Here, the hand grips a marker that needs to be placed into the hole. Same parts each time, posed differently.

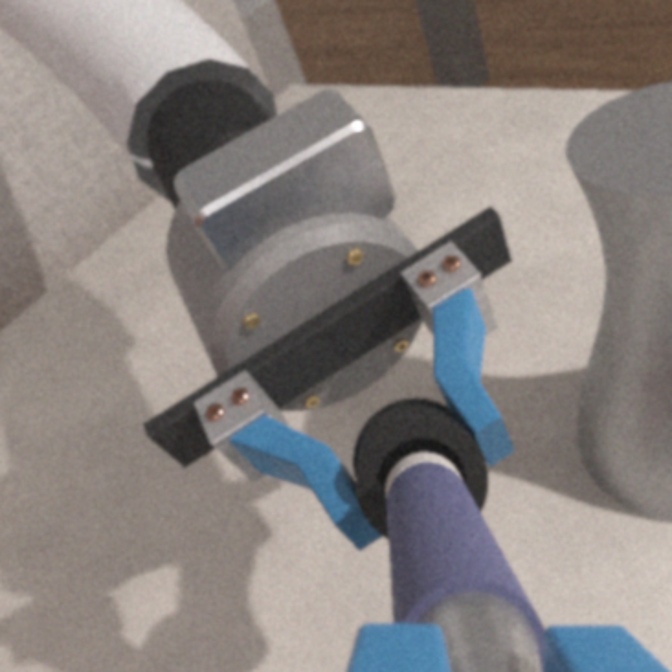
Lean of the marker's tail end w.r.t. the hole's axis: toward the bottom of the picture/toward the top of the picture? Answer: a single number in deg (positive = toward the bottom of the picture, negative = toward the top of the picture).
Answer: 0.0
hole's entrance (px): (421, 482)

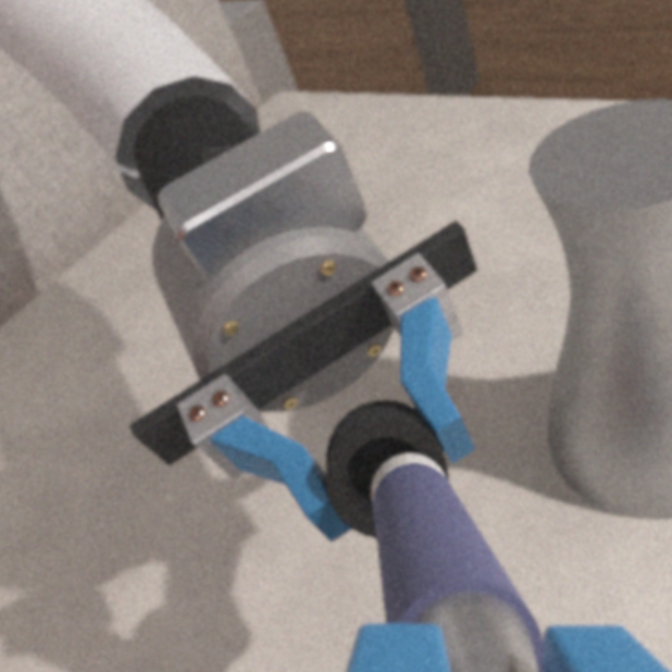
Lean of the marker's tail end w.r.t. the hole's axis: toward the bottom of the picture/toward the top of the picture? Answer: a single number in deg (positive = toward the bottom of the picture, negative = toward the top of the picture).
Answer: -0.1
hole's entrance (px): (387, 478)

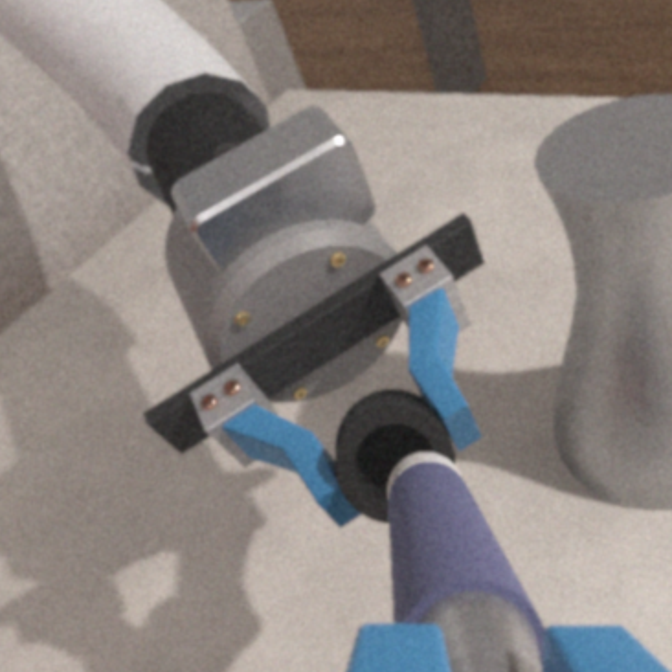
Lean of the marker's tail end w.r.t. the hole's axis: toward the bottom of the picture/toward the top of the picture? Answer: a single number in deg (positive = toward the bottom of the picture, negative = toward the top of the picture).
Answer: +0.1
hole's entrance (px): (395, 464)

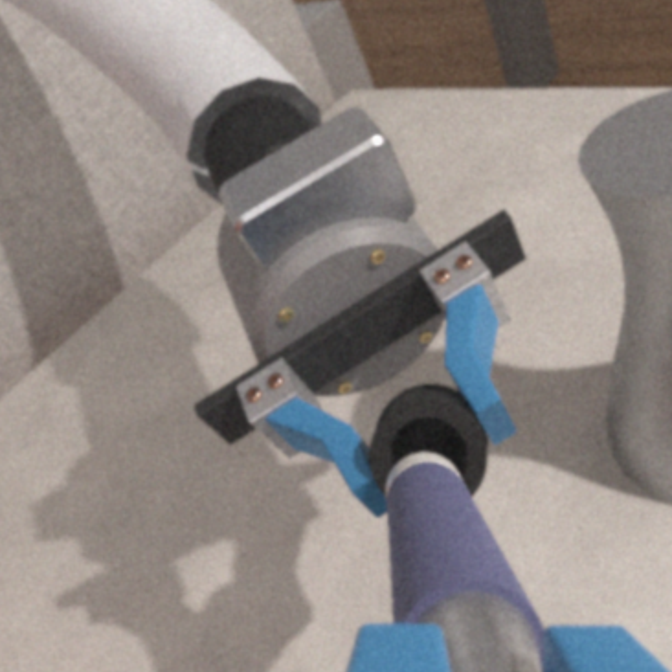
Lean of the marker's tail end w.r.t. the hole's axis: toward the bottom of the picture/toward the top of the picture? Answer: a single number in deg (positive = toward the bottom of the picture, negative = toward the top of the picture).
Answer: -0.2
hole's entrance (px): (428, 457)

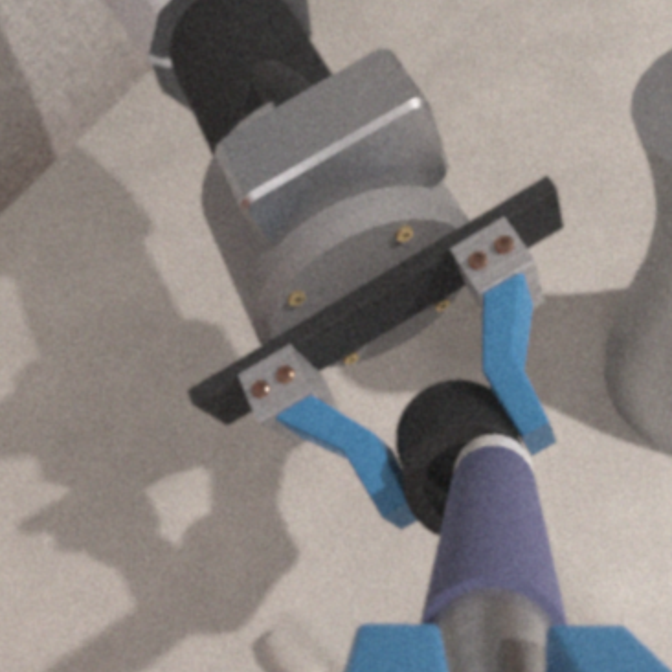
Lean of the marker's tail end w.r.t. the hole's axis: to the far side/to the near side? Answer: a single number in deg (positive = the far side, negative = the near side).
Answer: -12.4
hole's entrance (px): (468, 484)
